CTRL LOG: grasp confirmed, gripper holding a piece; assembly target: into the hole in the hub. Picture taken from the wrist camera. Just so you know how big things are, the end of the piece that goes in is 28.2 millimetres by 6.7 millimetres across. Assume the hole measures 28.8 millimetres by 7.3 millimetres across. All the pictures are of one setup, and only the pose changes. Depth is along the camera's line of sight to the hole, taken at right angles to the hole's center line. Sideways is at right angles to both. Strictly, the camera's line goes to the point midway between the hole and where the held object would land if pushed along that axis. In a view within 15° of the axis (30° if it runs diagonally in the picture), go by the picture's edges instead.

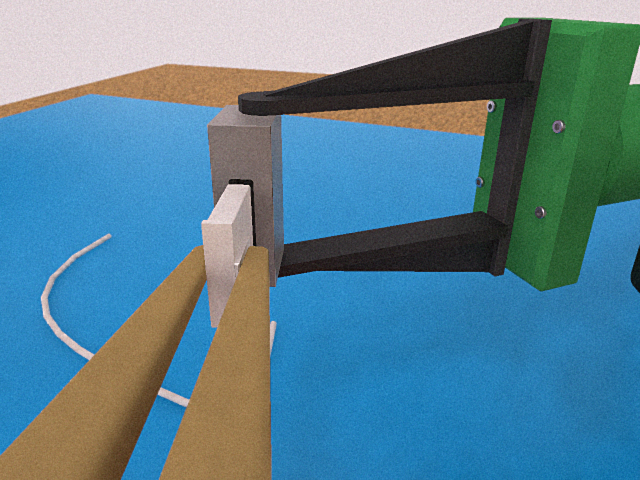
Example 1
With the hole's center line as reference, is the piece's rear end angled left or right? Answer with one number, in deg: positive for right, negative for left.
0
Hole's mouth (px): (243, 223)

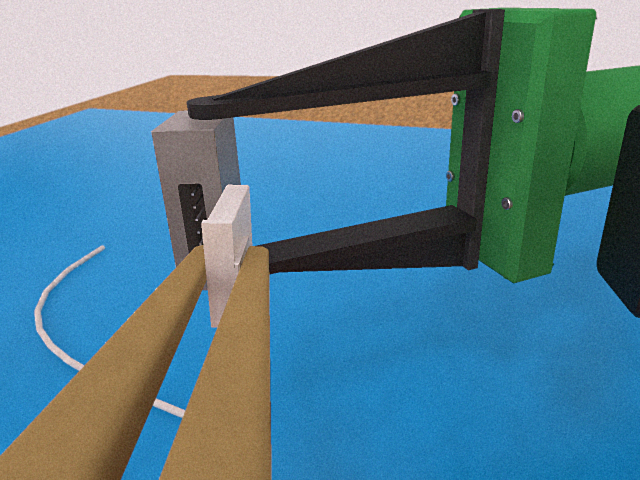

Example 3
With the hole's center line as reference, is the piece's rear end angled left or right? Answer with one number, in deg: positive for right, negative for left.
0
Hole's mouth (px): (196, 228)

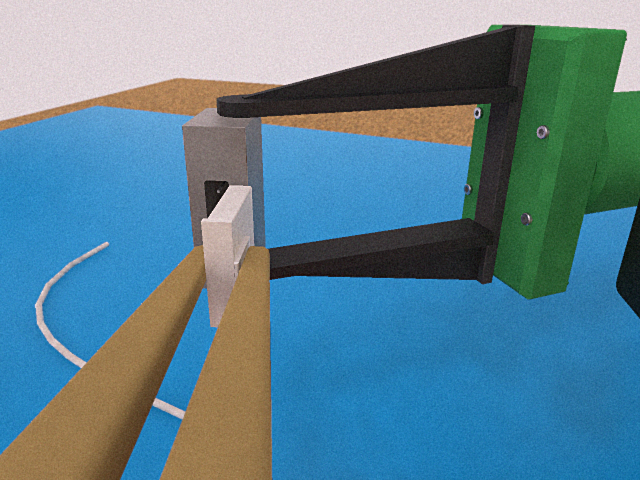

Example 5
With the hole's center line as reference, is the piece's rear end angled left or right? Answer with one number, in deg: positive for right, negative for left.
0
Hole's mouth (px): (219, 226)

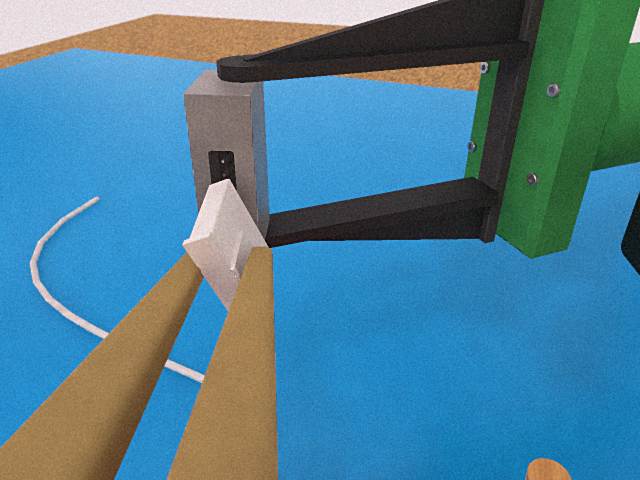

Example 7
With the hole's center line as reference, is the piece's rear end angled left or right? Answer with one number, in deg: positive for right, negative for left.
2
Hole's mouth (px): (225, 196)
